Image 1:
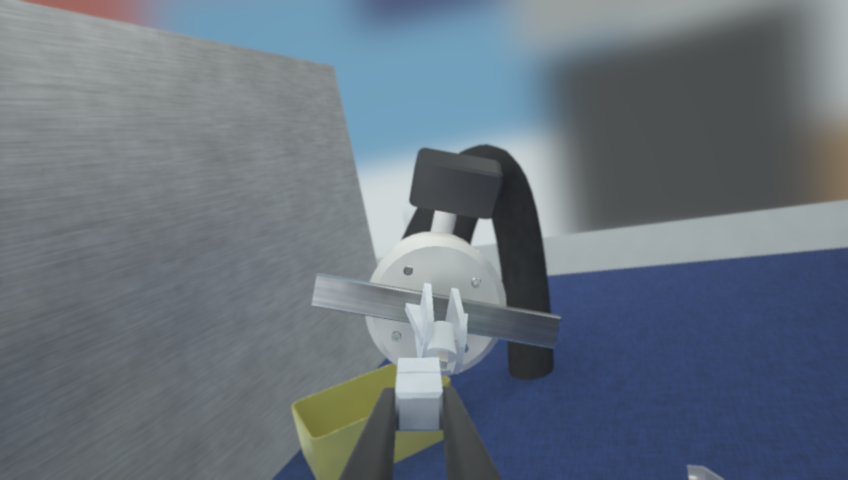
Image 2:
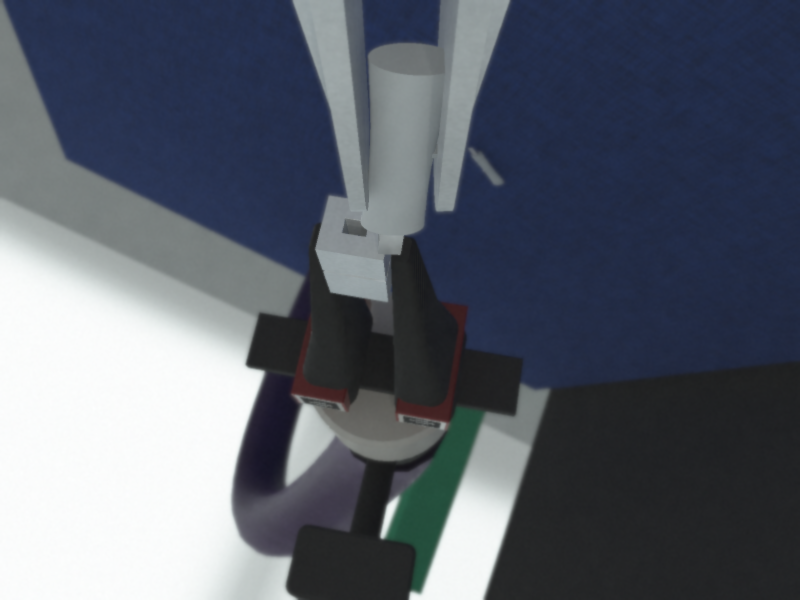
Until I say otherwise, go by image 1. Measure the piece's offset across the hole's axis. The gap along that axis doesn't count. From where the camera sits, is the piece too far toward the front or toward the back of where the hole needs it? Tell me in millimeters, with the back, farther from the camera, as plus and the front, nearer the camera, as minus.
-2.9 mm
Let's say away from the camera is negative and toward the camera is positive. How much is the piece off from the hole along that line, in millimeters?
+2.9 mm
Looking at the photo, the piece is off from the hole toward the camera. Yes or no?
Yes
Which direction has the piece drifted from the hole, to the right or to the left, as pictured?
It has drifted to the right.
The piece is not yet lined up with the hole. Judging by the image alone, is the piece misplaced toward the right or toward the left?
Toward the right
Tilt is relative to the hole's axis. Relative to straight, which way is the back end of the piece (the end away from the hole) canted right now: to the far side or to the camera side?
Far side
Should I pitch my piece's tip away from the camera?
Yes.
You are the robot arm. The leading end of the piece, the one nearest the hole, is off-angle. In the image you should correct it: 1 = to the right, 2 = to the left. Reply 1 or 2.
1
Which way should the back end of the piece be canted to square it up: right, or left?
It should be canted left.
